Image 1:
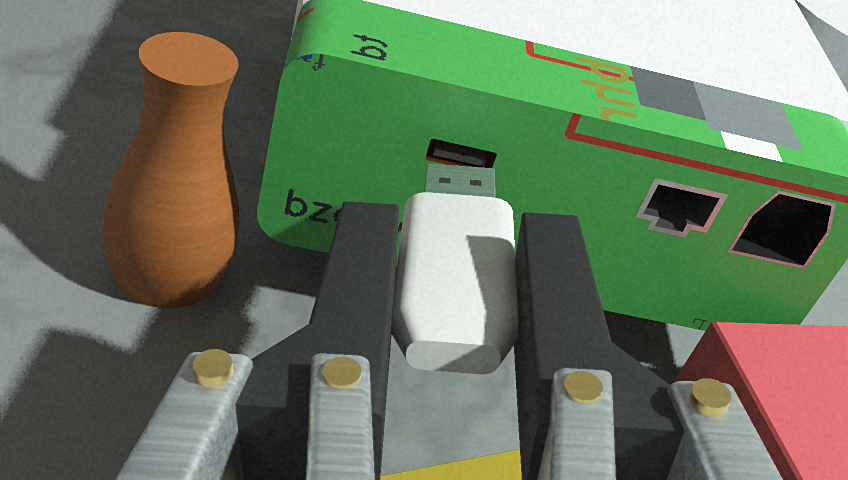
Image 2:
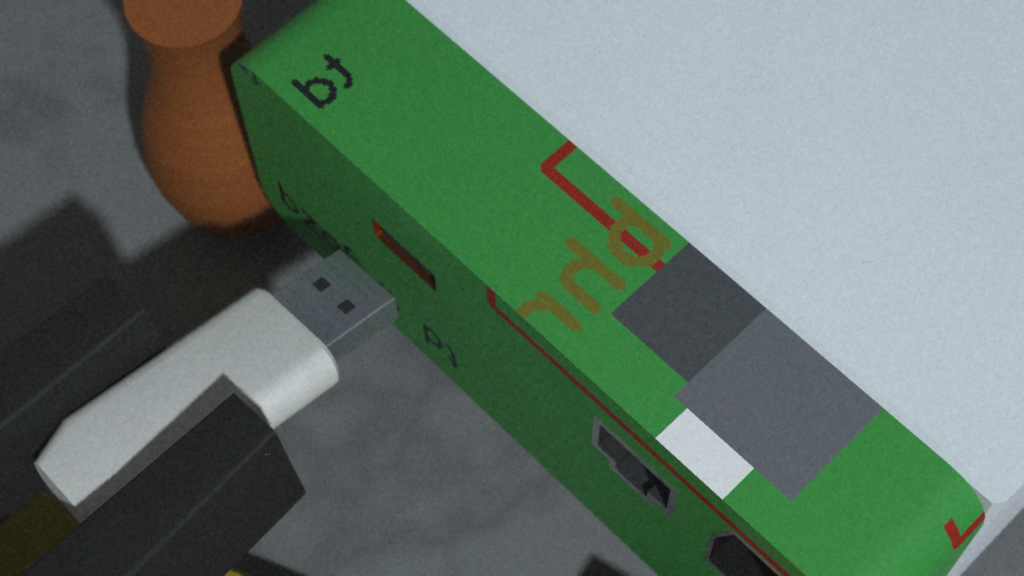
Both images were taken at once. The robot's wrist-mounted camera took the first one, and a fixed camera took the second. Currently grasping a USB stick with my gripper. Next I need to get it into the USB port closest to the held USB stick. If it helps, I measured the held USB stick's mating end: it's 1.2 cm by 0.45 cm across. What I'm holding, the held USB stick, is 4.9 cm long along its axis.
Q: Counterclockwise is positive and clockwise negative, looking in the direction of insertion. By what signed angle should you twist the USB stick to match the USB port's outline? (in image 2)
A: -11°

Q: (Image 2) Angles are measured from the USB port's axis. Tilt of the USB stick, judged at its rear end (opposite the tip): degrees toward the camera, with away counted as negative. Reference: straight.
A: 4°

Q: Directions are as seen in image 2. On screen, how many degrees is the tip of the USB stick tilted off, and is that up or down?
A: 5°, down

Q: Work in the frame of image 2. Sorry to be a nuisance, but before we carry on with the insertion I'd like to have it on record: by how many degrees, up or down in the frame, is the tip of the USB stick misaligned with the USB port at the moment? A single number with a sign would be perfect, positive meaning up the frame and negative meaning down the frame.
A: -5°

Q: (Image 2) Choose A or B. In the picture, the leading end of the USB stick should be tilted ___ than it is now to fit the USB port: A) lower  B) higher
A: B
